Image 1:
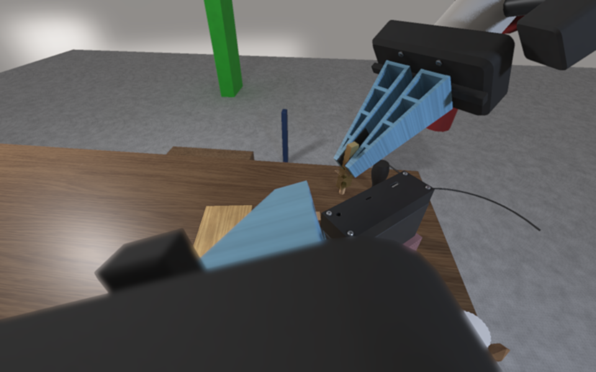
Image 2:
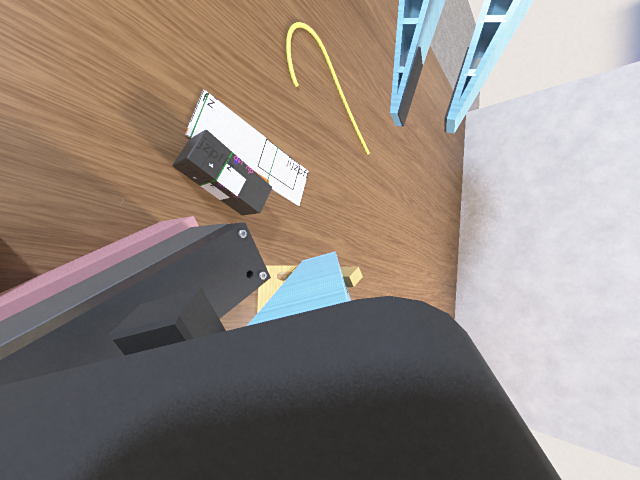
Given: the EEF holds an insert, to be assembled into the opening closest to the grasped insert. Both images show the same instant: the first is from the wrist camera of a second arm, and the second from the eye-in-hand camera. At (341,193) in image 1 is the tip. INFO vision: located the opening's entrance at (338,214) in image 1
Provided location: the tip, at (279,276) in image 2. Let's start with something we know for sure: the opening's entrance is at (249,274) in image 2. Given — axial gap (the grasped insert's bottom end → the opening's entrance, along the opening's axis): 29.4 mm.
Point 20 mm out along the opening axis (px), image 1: (340,199)

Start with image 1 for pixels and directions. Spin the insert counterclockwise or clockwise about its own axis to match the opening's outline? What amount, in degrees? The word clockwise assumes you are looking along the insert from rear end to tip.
Can't tell exactly from this view: somewhere between 7 deg clockwise and 30 deg counterclockwise. A closer look or another angle would help.
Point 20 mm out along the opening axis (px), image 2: (269,276)
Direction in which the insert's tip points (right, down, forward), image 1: [-0.05, 0.72, 0.69]
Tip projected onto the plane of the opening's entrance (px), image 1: (338,215)
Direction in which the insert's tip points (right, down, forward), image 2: [-0.71, 0.08, 0.70]

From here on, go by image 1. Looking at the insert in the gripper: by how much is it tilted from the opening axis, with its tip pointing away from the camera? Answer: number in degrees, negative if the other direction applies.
3

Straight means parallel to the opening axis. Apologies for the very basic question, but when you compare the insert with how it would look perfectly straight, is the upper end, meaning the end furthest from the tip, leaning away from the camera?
No
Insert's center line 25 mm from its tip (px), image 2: (309,276)
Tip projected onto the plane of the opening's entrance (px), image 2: (250,272)
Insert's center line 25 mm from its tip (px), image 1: (346,172)
